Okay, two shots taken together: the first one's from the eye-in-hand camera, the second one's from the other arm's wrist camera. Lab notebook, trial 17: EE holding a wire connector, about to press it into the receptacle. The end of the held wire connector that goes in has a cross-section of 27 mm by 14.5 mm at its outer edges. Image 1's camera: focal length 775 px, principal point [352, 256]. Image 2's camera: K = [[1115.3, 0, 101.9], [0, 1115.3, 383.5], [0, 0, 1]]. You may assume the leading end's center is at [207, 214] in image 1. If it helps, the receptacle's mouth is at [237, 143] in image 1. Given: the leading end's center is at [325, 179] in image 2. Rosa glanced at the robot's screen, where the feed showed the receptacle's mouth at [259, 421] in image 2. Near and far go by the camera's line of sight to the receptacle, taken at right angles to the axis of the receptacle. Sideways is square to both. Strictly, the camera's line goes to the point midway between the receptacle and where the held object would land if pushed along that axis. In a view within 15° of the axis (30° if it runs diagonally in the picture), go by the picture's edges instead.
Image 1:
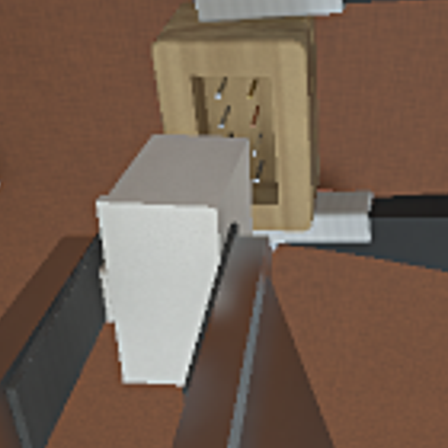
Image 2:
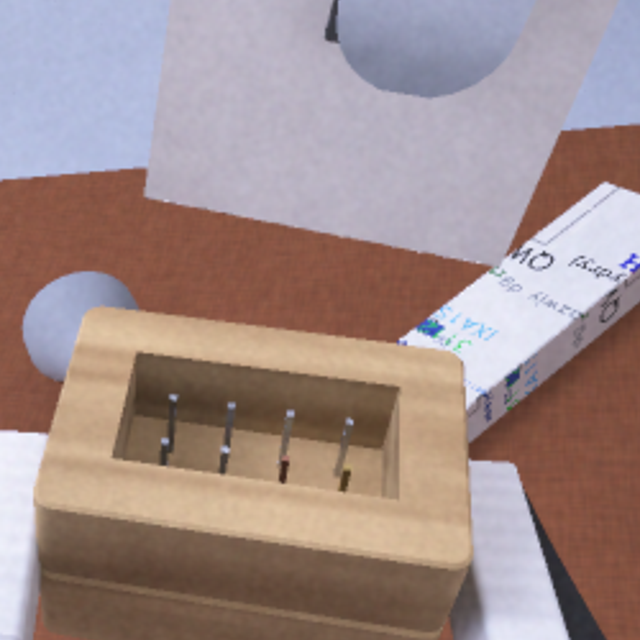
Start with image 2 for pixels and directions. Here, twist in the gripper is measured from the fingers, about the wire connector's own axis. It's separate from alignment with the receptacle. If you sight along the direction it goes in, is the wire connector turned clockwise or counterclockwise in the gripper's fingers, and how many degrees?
Clockwise, 1.6 degrees

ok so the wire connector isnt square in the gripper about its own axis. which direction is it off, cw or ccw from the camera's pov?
cw

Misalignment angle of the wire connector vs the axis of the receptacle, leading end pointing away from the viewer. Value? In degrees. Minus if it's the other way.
-1.4

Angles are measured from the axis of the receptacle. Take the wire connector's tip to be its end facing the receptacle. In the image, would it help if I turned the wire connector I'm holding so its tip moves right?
Yes

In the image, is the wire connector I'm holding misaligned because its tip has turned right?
No

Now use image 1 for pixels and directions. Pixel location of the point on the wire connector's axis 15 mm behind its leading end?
[185, 261]

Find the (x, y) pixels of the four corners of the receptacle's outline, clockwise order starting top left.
[190, 75], [270, 76], [279, 204], [206, 203]

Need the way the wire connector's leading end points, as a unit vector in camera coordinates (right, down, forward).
[0.05, -0.50, 0.86]

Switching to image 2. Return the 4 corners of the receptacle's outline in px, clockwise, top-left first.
[136, 351], [400, 386], [399, 500], [111, 458]

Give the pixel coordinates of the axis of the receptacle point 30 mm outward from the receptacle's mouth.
[298, 172]

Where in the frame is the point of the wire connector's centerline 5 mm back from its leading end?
[340, 126]

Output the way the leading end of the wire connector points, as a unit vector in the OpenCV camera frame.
[-0.08, 0.69, 0.72]

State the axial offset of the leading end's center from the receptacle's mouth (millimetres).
29.6

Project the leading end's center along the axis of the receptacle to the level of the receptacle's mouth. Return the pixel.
[282, 424]

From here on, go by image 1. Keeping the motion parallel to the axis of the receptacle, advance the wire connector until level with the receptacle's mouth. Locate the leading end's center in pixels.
[235, 133]

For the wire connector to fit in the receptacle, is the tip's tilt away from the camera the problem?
Yes

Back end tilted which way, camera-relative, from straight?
Toward the camera.
